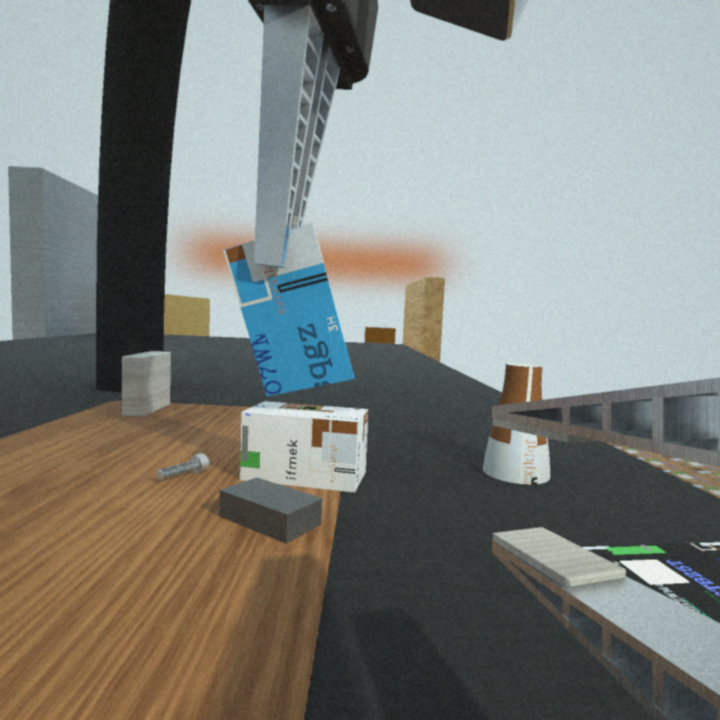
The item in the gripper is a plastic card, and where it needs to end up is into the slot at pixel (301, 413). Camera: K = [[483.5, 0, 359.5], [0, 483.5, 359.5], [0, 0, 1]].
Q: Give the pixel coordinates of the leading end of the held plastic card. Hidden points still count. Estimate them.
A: (309,387)
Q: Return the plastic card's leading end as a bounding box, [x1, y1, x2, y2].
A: [269, 379, 352, 396]
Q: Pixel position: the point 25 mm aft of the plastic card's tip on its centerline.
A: (297,345)
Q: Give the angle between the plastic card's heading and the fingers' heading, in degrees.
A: 24
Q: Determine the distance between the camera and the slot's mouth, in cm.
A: 28.9 cm
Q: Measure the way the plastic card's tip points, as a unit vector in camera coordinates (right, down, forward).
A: [0.25, 0.95, 0.18]
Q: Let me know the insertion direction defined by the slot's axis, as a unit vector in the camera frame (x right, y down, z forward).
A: [-0.04, 0.99, 0.10]
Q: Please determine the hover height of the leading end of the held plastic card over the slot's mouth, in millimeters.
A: 17.0
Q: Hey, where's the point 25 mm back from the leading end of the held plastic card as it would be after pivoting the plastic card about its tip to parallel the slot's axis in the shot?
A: (311,343)
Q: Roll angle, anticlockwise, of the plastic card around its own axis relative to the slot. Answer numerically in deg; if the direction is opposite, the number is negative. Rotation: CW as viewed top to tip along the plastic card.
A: -4
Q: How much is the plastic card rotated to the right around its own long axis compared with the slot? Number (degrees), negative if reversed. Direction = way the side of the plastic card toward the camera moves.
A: -4
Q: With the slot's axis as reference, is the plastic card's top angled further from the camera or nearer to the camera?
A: Nearer
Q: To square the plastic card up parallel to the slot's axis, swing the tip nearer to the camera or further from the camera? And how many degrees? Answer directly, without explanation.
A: 3° nearer
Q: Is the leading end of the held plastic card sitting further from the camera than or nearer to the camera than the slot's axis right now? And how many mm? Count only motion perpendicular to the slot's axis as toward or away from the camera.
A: Hard to tell from this view: probably between 18.0 mm nearer and 6.0 mm nearer. I'd look again from closer, or from another side.
